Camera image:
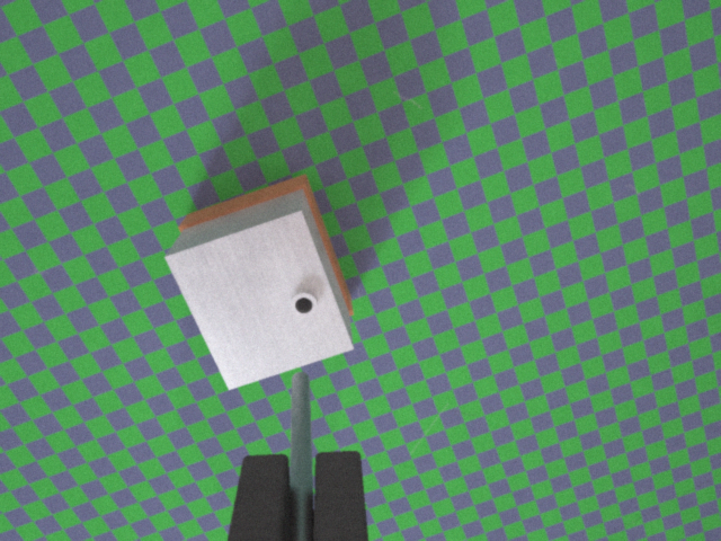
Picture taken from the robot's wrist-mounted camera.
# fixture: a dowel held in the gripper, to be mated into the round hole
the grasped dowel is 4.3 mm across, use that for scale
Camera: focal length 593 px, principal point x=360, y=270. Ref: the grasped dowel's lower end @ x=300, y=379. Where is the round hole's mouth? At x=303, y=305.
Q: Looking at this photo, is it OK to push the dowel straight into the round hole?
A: Yes. It's lined up and straight, so slide it straight in.
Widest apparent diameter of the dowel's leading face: 18 px
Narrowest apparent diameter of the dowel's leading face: 15 px
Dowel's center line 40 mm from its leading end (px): x=301, y=502
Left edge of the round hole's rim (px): x=295, y=305
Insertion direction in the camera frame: [-0.07, -0.36, 0.93]

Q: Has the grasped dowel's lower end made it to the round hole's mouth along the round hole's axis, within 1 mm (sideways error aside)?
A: No
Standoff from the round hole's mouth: 41.6 mm
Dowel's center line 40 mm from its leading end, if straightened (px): x=296, y=500
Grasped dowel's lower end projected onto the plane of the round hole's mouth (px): x=303, y=306
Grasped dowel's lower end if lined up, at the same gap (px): x=301, y=378
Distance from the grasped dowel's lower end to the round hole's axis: 0.4 mm
